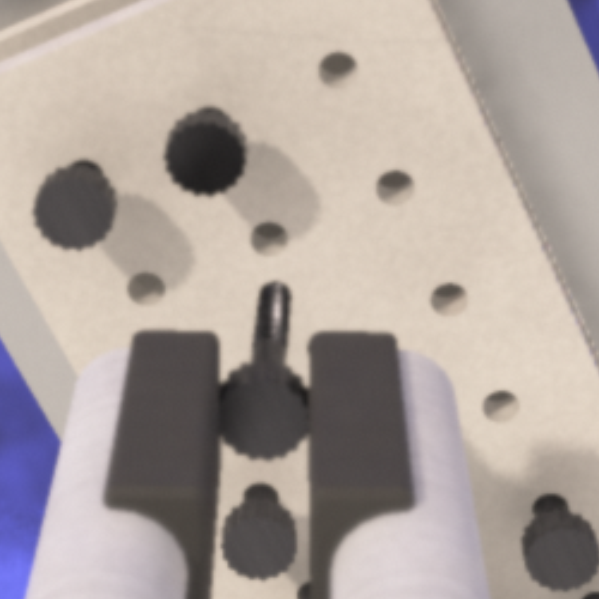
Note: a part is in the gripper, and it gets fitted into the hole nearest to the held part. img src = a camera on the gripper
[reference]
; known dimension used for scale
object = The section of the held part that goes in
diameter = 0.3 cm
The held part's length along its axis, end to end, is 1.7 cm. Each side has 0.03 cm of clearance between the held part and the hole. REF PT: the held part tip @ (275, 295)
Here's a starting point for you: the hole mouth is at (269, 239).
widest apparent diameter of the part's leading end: 35 px
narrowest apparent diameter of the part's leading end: 30 px
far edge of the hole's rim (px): (268, 256)
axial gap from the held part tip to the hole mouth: 9.5 mm
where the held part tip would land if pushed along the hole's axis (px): (276, 239)
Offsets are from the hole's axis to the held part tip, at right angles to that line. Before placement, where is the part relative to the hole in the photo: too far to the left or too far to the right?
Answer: It's too far to the right.
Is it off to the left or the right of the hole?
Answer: right
